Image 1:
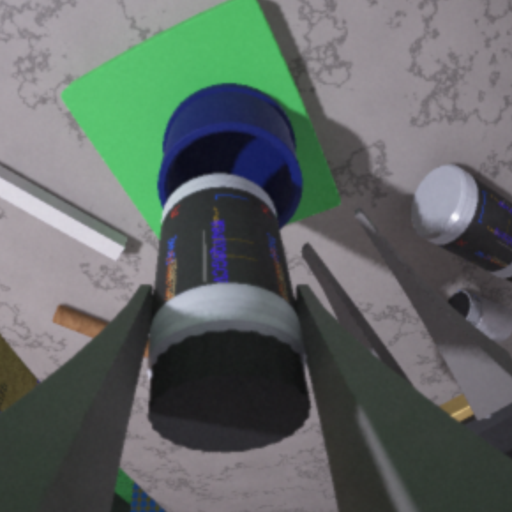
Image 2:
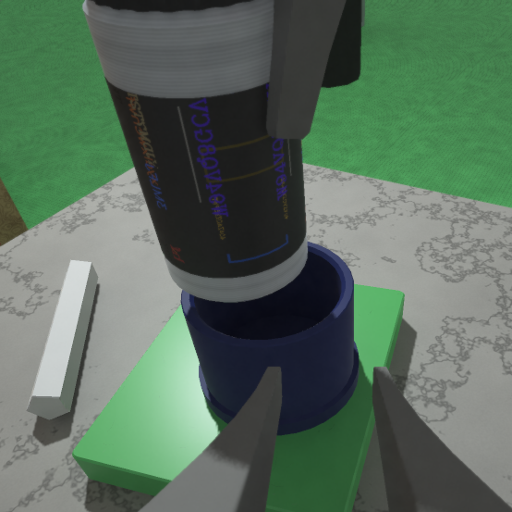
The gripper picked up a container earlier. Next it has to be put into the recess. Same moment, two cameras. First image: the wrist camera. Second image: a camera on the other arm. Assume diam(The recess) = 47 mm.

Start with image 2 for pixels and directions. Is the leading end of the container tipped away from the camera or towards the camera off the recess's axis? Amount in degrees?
3° away
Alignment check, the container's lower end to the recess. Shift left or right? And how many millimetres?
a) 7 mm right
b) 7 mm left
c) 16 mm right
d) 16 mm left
a
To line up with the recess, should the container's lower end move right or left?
Right
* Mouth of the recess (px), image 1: (230, 190)
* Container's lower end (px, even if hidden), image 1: (219, 220)
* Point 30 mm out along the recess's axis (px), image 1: (231, 238)
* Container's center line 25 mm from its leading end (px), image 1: (221, 266)
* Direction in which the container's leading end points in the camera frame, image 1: [-0.04, -0.68, 0.73]
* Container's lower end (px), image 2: (239, 260)
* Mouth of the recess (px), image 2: (267, 285)
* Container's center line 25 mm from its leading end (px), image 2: (225, 183)
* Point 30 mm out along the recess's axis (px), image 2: (254, 198)
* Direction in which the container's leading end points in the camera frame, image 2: [0.02, 0.66, 0.75]
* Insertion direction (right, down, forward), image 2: [0.03, 0.69, 0.72]
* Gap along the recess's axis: 11 mm
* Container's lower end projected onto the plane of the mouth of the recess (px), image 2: (245, 289)
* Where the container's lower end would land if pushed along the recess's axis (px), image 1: (219, 203)
